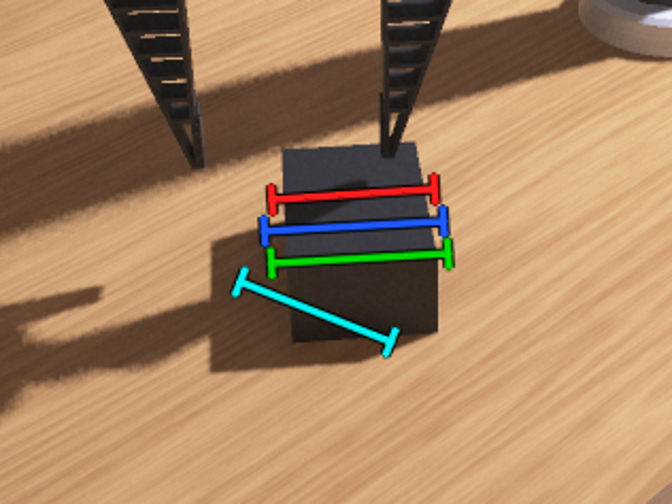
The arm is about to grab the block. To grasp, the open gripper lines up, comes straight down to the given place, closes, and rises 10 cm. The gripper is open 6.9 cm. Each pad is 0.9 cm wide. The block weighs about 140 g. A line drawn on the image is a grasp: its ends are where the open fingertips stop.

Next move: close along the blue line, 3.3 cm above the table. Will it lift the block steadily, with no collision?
Yes
